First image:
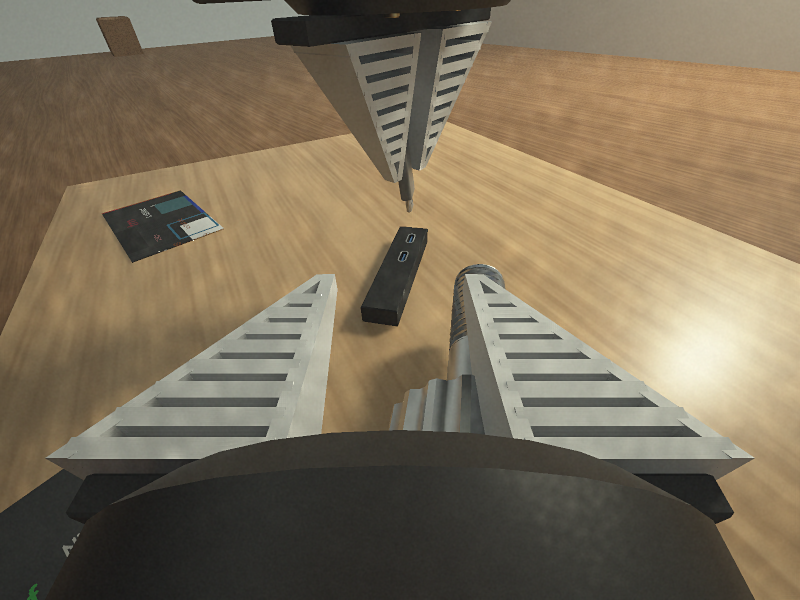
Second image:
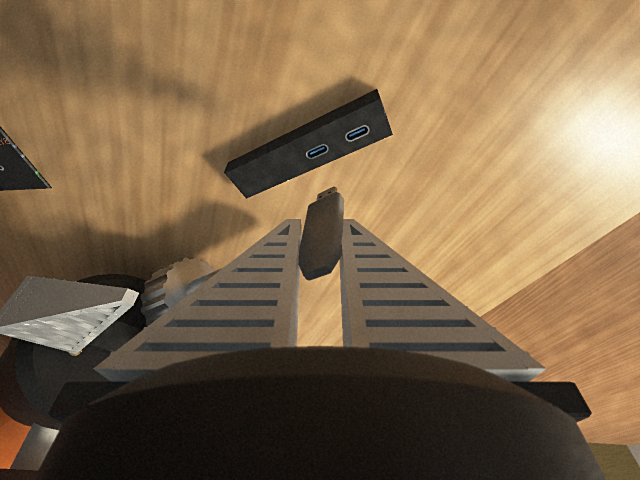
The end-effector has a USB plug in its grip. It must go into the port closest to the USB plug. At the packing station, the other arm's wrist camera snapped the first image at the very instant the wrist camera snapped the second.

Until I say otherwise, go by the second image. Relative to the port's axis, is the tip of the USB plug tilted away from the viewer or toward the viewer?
away

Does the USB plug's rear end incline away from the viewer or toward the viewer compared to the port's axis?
toward

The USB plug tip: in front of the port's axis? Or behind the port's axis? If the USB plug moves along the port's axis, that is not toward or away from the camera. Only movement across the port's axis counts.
behind

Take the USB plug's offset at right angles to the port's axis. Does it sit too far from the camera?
Yes.

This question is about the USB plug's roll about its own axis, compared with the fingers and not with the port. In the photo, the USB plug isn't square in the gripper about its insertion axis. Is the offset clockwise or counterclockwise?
Counterclockwise

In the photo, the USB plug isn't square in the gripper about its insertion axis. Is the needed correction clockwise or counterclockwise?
Clockwise

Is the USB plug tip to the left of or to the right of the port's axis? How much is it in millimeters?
3.8 mm right

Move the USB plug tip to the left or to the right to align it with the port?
left

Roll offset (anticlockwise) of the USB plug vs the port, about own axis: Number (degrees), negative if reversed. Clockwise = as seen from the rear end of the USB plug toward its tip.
5

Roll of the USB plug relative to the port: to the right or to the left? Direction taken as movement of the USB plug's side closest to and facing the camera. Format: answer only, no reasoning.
left
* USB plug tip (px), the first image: [410, 208]
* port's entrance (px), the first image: [403, 256]
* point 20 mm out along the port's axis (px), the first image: [402, 221]
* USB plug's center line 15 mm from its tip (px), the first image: [405, 178]
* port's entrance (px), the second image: [317, 151]
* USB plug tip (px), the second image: [327, 192]
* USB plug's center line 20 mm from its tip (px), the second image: [323, 226]
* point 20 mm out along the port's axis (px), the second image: [316, 178]
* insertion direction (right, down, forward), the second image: [0.00, -0.71, 0.70]
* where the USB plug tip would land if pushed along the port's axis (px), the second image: [326, 156]
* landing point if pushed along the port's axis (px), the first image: [411, 254]

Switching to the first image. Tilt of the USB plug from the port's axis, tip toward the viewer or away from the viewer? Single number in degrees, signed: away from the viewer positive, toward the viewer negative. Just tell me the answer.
1
